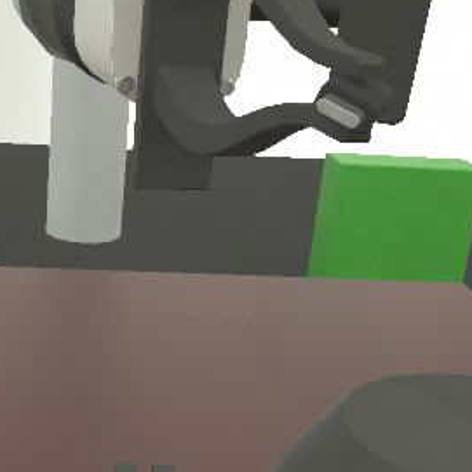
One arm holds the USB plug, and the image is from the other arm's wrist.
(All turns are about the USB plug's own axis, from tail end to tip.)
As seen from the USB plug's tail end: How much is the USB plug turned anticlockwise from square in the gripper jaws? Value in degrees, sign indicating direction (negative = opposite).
20
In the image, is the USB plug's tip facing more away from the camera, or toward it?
toward
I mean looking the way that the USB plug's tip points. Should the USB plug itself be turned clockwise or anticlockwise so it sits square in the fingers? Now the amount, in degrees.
clockwise, 20 degrees
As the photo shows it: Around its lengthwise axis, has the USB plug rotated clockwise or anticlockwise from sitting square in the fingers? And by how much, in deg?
clockwise, 20 degrees
